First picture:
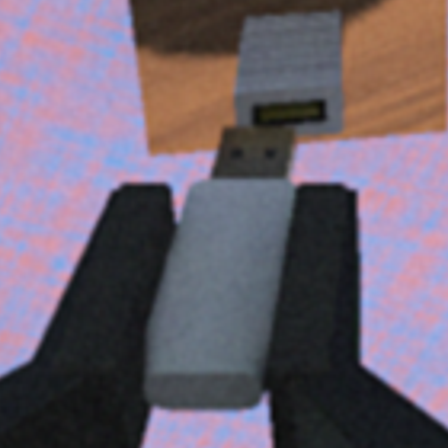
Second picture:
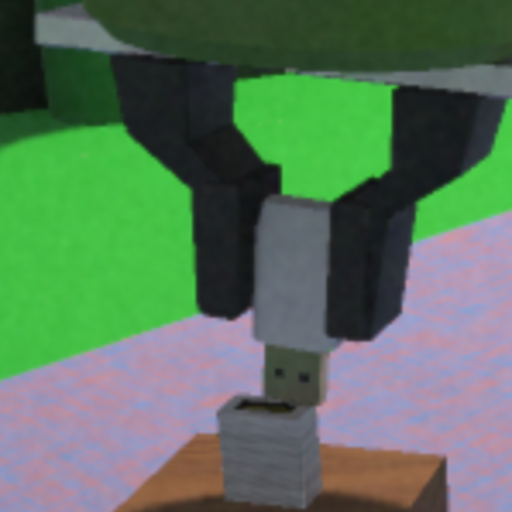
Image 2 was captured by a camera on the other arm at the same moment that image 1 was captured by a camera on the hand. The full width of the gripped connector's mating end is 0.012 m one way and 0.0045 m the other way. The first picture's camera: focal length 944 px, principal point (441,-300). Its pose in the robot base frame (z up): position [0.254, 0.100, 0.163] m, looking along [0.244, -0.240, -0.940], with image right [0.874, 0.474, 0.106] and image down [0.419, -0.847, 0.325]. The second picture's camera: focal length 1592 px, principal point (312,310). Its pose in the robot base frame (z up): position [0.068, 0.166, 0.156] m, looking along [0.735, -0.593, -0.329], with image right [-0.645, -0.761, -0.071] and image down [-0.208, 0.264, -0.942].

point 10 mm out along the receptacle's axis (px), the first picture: (286,161)
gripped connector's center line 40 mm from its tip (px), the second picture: (303,202)
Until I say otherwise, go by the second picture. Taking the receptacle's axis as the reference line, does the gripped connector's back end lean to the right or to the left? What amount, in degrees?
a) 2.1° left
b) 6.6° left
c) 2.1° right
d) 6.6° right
d
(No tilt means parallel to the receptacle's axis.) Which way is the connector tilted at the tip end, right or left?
Left
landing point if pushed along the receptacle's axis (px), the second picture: (295,402)
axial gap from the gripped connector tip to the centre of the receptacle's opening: 0.8 mm
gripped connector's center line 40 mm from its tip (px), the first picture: (203,391)
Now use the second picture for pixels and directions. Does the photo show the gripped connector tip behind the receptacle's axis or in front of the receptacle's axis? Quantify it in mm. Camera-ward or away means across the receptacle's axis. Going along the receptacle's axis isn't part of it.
behind, 1.0 mm
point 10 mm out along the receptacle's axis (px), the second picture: (262,359)
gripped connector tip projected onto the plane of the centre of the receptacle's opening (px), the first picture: (261,131)
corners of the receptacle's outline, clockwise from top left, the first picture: (250,104), (326,98), (327,122), (252,128)
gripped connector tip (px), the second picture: (294,398)
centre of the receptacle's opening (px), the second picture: (266,406)
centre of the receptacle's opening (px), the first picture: (289,113)
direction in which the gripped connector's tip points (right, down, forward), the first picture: [0.00, -0.37, 0.93]
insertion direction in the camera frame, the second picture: [0.07, 0.94, 0.33]
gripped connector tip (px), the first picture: (260,135)
